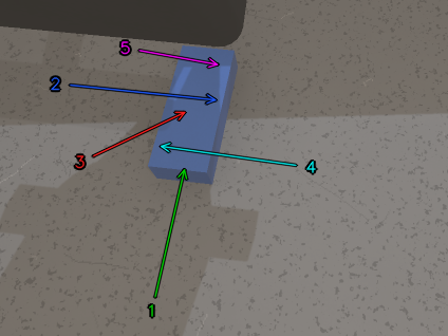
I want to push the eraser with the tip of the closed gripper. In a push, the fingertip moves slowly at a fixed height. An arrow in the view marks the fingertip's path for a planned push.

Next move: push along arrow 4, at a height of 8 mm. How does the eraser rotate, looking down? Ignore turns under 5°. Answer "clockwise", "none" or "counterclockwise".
clockwise

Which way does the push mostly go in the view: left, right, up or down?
left
